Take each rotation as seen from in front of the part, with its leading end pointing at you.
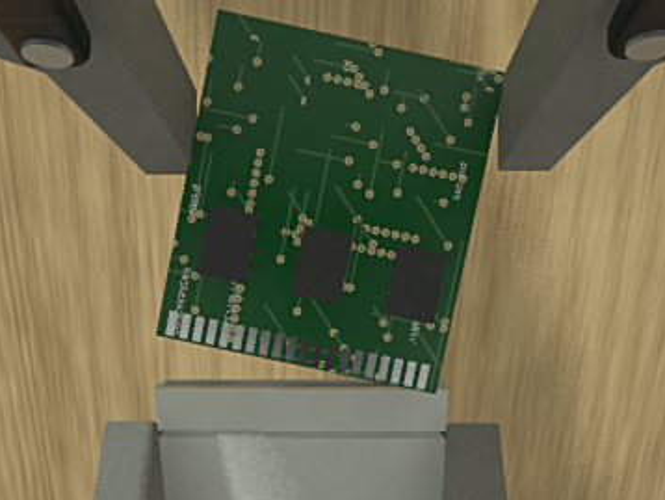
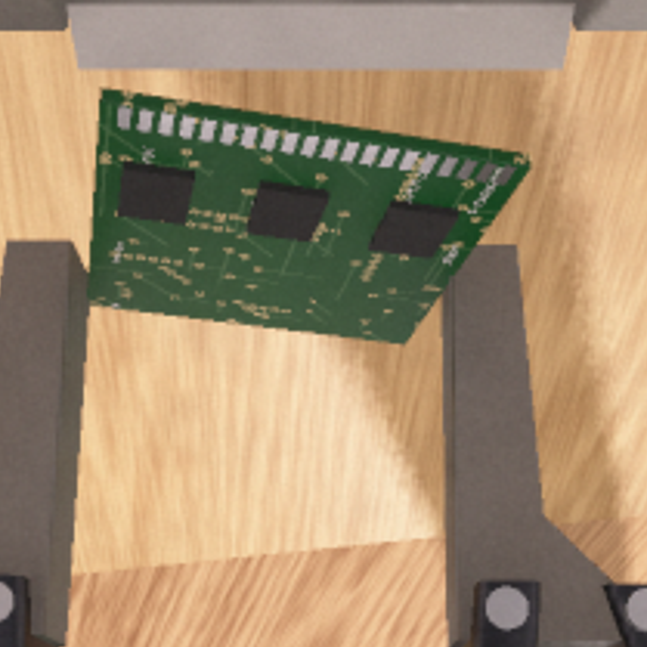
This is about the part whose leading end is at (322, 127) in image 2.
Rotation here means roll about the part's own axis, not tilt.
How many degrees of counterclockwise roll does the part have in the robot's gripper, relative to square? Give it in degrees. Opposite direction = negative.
-2
